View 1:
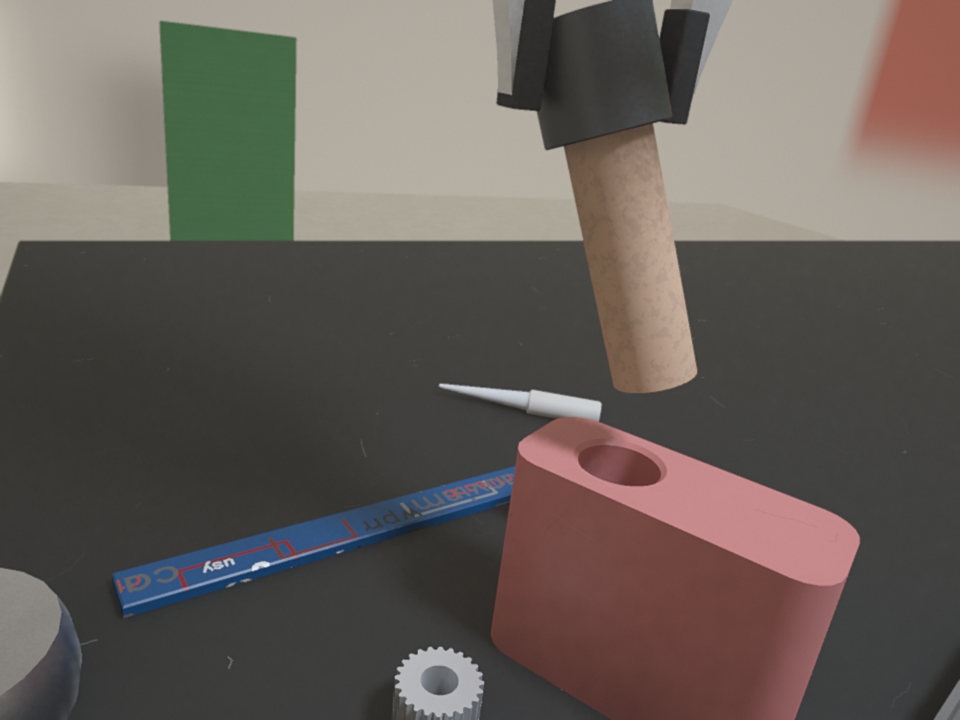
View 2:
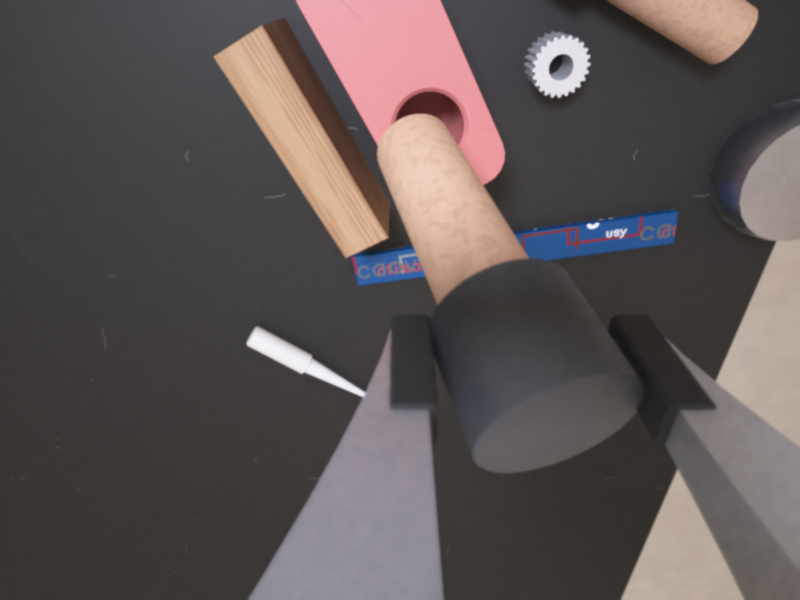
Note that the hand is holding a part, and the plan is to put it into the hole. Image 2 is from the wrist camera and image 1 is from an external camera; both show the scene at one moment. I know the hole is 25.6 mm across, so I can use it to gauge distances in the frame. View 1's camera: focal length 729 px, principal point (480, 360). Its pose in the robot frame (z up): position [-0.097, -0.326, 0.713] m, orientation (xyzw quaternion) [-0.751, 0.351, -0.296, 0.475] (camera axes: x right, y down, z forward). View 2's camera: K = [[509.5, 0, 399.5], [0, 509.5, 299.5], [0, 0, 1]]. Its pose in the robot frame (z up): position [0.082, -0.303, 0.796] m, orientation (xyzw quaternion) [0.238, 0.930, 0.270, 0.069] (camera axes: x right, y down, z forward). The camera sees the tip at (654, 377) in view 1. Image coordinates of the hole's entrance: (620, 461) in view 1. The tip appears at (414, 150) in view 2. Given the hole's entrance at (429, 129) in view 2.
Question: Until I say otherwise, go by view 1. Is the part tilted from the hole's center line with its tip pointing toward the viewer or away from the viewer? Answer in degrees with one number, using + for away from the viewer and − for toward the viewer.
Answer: -1.4
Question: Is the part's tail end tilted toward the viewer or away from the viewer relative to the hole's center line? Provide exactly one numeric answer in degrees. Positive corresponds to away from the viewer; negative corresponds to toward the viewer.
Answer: 1.4
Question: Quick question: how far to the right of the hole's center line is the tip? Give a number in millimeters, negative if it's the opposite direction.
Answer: 4.8
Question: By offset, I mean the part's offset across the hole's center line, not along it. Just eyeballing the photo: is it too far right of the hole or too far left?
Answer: It's too far right.
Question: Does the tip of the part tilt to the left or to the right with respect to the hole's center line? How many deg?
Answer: right, 21.4 degrees
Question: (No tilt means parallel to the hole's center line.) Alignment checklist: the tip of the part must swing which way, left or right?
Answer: left
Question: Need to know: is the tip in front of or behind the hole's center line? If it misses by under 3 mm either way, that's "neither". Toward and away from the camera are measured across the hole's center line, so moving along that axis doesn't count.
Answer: behind
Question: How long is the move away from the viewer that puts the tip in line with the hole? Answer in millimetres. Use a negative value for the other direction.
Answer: -3.9
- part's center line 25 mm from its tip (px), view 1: (638, 296)
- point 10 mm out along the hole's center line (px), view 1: (626, 432)
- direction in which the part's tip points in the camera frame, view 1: [0.24, 0.94, 0.25]
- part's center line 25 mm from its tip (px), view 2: (438, 196)
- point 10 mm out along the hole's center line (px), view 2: (430, 136)
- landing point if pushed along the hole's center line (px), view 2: (412, 128)
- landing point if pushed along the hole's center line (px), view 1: (636, 459)
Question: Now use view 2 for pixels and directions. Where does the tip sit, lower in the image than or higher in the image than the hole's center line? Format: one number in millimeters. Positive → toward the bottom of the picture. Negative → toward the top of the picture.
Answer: -0.3
